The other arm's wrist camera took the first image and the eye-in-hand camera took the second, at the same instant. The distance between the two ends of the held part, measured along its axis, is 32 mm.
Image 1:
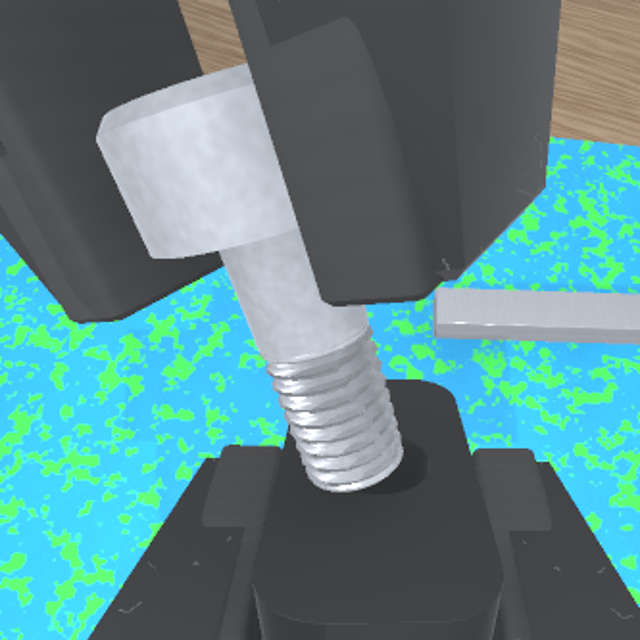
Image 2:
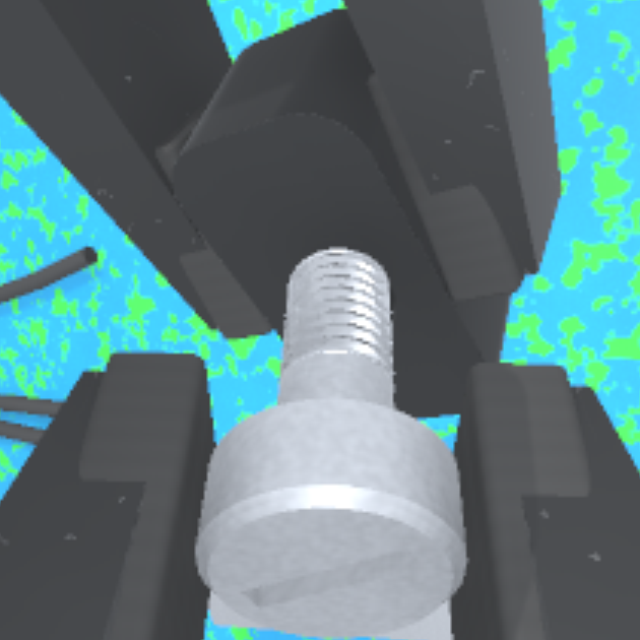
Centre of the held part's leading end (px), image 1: (356, 462)
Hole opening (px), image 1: (378, 462)
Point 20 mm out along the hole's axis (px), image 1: (380, 274)
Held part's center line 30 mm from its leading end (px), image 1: (241, 115)
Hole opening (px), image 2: (343, 298)
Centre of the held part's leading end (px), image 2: (339, 287)
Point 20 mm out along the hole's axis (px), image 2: (289, 459)
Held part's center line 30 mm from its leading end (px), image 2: (330, 556)
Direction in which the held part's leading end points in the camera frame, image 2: [0.04, -0.71, 0.70]
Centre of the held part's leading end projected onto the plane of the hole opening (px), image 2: (345, 268)
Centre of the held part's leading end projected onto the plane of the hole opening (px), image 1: (356, 483)
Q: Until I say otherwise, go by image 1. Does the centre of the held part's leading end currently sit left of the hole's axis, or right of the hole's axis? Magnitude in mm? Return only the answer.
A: Left, 2 mm
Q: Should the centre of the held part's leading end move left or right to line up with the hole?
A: Right
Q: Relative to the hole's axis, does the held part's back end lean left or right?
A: Left
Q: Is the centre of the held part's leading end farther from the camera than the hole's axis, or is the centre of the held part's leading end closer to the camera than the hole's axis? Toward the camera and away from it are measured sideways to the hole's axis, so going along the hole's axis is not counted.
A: Closer
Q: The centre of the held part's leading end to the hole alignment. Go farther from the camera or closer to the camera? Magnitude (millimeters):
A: Farther, 4 mm
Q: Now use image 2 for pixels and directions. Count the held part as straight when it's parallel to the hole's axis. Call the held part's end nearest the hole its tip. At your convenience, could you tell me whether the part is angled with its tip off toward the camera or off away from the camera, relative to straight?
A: Away
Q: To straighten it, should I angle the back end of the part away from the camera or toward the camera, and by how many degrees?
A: Away from the camera, 9 degrees
